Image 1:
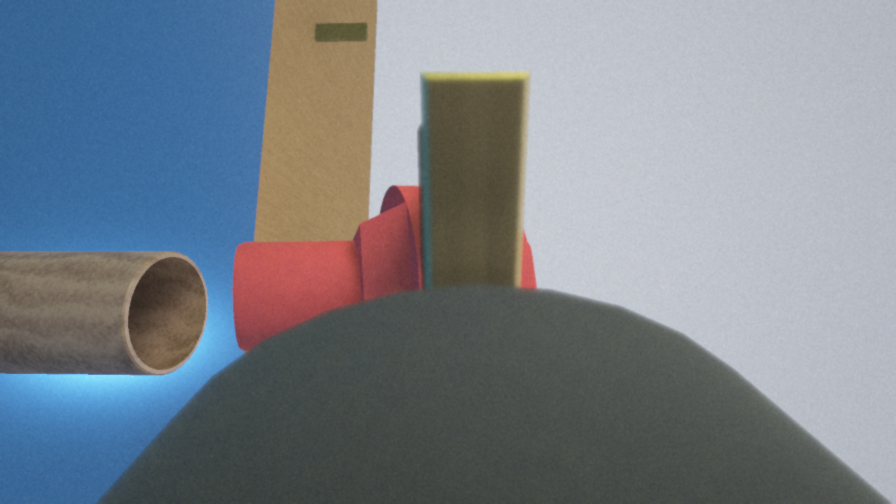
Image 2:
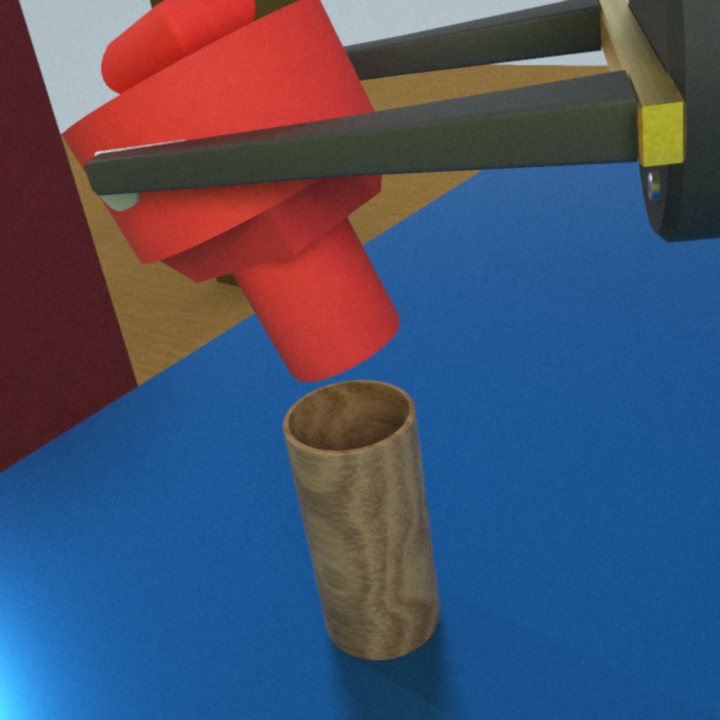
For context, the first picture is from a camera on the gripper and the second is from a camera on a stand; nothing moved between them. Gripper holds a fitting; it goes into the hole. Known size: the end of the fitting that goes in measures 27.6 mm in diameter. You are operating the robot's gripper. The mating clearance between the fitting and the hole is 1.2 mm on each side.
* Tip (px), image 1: [240, 296]
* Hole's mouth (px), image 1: [172, 312]
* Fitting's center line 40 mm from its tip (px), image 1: [396, 287]
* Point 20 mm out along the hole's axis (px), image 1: [245, 312]
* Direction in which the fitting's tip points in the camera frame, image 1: [-0.94, 0.03, -0.33]
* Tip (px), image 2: [347, 349]
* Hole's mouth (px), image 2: [348, 414]
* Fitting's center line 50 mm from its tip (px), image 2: [235, 147]
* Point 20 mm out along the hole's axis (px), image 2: [336, 343]
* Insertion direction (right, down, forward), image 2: [0.13, 0.86, 0.49]
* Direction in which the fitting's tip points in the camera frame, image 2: [0.46, 0.83, 0.31]
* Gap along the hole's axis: 22.0 mm
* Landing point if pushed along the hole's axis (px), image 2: [360, 429]
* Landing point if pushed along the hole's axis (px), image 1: [156, 296]
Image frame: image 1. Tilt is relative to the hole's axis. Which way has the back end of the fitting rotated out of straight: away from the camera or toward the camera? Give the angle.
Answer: Away from the camera, 21°
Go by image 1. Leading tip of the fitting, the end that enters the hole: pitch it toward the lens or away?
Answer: Away
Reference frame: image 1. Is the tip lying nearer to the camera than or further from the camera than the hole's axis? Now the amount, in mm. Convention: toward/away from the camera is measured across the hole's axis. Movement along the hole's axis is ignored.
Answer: Nearer, 6.5 mm
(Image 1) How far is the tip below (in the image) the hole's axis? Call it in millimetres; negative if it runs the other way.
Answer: -4.2
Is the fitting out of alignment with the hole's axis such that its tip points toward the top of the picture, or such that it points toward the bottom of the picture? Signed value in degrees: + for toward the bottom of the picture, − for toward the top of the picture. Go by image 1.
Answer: 4
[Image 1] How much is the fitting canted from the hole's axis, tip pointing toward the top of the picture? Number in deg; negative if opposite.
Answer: -4
